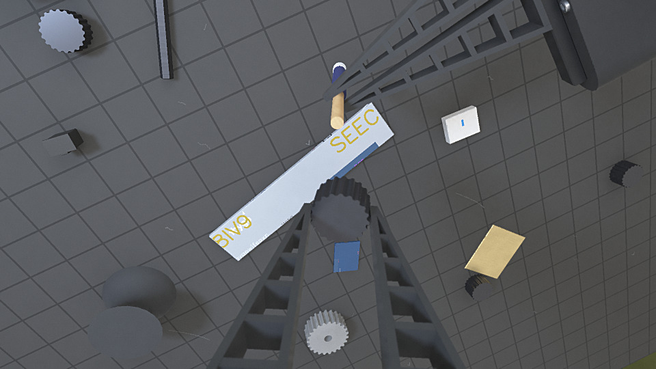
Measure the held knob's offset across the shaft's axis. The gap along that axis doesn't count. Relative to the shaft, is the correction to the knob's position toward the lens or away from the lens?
Toward the lens
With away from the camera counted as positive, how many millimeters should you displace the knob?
-34.3 mm
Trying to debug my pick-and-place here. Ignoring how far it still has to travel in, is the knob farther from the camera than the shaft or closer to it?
Farther
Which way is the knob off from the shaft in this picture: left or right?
right
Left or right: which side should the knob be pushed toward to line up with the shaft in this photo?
left
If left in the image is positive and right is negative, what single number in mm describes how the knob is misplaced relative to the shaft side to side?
-3.1 mm
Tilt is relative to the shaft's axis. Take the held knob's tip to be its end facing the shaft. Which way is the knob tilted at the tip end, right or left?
Right
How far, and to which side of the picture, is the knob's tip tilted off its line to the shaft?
6° to the right
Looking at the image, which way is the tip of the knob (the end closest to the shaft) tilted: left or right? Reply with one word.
right
